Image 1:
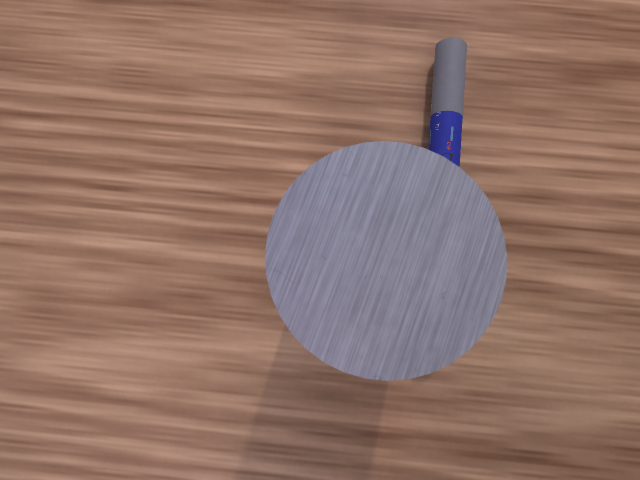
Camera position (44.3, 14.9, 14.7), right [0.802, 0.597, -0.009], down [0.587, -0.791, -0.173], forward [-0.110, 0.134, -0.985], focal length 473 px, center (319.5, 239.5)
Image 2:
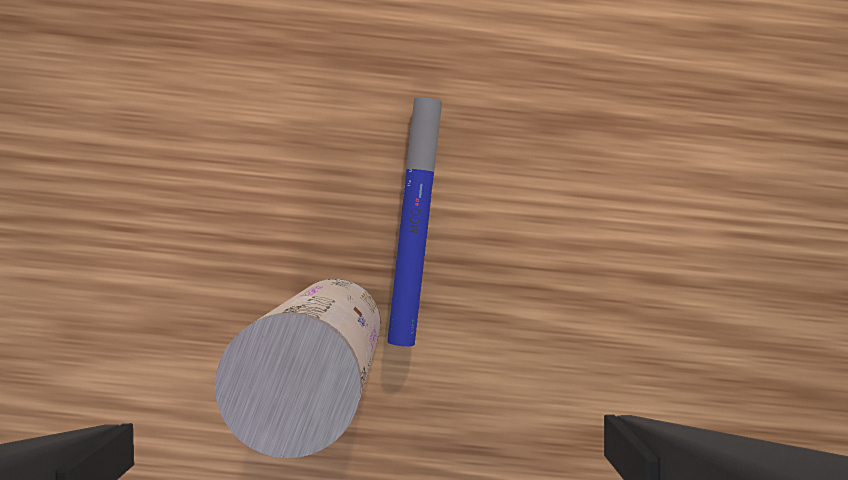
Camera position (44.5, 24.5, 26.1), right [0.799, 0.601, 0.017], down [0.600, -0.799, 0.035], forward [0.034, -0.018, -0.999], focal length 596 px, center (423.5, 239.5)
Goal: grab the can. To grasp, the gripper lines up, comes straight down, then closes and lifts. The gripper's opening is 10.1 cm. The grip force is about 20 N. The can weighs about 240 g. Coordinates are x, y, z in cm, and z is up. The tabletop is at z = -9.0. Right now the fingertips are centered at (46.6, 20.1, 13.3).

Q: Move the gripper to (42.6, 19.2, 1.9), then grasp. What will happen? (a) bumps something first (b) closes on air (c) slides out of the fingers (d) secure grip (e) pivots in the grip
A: c

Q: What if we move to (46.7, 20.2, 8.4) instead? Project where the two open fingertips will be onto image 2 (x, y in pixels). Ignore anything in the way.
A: (217, 381) and (555, 375)
